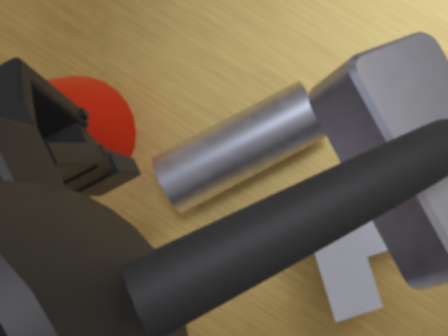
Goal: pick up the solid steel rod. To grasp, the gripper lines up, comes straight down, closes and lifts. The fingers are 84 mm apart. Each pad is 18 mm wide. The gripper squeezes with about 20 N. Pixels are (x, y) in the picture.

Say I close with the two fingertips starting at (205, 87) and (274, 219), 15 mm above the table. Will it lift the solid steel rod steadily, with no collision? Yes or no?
Yes
